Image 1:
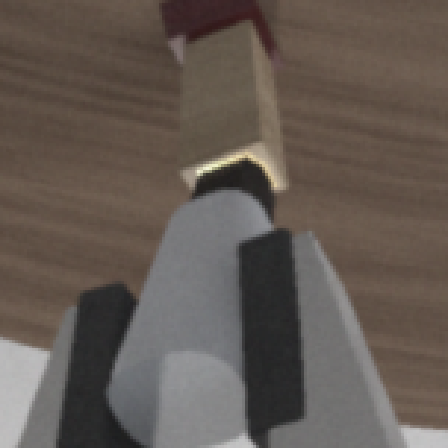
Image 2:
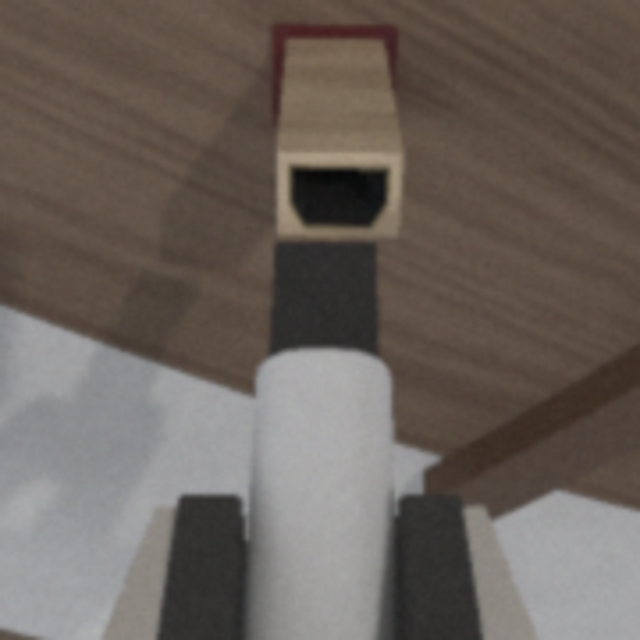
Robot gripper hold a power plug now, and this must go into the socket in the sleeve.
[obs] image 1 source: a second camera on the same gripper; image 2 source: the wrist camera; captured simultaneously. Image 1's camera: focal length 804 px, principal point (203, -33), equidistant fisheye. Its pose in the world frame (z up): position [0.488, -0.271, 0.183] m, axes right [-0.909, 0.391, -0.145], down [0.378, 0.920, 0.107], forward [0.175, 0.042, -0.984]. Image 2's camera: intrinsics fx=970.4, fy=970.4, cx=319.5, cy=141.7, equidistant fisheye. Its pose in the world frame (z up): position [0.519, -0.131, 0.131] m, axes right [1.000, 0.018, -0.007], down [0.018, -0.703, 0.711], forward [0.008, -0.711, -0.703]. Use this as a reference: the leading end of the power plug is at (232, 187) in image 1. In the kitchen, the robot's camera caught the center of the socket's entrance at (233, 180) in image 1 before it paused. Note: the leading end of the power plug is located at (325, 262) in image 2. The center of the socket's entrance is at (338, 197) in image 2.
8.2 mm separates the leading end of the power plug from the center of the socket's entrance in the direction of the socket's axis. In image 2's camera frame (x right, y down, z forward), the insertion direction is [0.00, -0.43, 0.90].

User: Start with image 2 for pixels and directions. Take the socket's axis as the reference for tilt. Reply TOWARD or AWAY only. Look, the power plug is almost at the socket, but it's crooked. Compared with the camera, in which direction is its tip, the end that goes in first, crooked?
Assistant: TOWARD
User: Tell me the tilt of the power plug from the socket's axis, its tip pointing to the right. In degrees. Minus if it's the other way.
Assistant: +1
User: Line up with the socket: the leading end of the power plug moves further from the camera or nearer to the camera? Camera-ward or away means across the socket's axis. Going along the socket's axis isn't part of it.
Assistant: Nearer
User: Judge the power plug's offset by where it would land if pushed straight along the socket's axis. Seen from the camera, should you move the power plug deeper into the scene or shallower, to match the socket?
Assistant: Shallower
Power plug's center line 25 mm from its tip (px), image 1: (216, 255)
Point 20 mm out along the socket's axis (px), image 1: (236, 257)
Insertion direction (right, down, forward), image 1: [0.00, -0.42, 0.91]
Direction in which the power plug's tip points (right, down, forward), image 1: [0.12, -0.14, 0.98]
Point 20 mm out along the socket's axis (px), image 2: (341, 280)
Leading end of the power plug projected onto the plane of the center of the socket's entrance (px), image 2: (325, 230)
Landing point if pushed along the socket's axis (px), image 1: (230, 157)
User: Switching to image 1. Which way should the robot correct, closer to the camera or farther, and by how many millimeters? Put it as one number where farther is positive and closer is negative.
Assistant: +5.3 mm
